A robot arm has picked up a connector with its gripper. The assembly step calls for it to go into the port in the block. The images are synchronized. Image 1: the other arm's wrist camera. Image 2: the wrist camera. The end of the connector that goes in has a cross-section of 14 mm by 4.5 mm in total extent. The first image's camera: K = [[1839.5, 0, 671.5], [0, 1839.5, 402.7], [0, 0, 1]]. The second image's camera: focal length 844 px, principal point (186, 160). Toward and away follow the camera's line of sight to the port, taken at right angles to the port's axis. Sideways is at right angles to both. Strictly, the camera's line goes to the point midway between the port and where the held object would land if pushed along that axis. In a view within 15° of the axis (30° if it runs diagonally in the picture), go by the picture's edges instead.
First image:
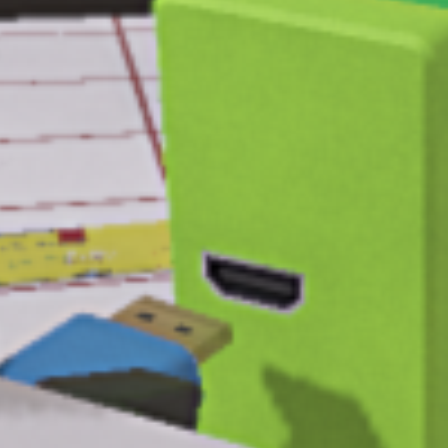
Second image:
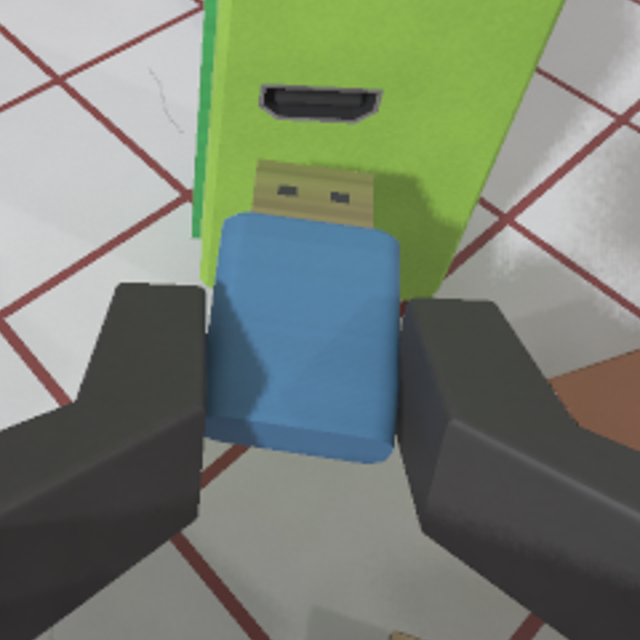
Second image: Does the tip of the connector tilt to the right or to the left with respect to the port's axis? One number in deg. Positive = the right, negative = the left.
+7.5
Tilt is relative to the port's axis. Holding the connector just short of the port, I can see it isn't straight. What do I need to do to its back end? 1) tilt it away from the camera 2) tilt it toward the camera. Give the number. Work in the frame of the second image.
2
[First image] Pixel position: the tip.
(191, 322)
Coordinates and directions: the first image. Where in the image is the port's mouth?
(253, 284)
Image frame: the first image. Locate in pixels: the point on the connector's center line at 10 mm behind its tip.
(134, 361)
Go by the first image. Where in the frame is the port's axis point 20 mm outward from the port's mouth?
(155, 340)
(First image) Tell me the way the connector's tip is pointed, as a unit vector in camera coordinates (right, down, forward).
[0.49, -0.49, 0.72]
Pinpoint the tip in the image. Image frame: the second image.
(313, 175)
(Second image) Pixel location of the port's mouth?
(318, 104)
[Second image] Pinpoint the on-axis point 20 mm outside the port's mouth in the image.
(331, 223)
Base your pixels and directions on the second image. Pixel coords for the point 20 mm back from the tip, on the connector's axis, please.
(302, 325)
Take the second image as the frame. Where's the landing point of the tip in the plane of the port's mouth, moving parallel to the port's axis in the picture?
(307, 111)
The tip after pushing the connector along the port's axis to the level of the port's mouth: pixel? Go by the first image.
(244, 291)
